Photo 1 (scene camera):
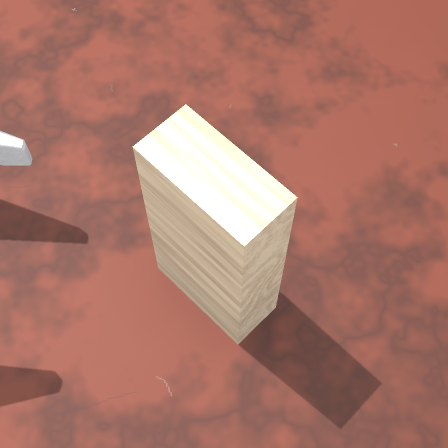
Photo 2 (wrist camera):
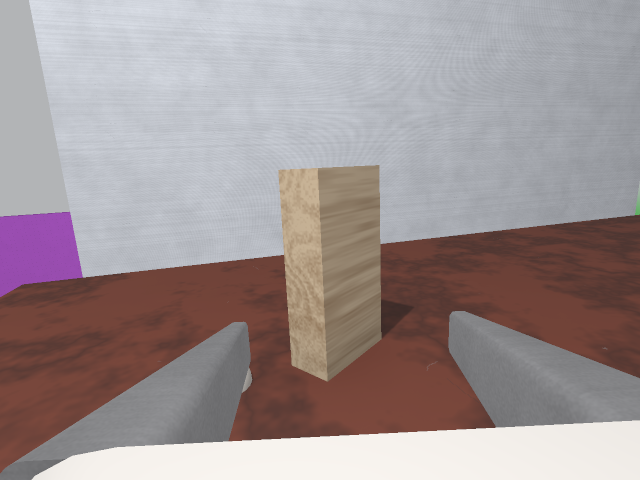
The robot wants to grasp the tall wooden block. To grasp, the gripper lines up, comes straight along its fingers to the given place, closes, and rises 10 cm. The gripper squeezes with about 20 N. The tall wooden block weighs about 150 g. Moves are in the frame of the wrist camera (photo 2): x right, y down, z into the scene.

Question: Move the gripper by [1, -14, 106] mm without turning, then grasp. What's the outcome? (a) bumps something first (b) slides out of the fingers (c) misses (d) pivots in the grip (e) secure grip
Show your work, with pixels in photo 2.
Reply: Open fingertips: [282, 276] and [393, 270]
Their height above the table: 55 mm
Way in: clear.
The fingers overlap it by 41 mm from their tips.
Width at the pads: 54 mm
Once gripped, the pads press on it head-on.
Weight: about 150 g
Center of mass: [335, 264]
The pads can hold that.
Answer: e

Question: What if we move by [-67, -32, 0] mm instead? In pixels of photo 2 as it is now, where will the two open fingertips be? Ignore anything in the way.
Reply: [73, 256] and [273, 247]

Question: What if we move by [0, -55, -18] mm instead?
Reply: [238, 190] and [469, 179]

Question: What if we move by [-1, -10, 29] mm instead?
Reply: [258, 301] and [422, 293]

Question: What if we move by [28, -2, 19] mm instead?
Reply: [323, 324] and [497, 316]

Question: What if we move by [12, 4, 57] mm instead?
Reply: [293, 318] and [431, 311]

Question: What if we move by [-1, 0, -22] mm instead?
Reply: [232, 361] and [472, 349]

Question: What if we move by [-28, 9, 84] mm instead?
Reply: [231, 315] and [353, 309]
